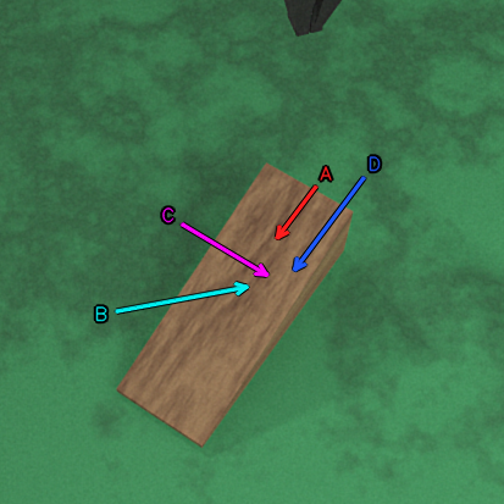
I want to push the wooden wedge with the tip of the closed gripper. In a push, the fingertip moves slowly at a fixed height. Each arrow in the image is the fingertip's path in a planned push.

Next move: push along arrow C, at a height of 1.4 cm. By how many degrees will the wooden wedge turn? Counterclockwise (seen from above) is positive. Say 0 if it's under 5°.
-22
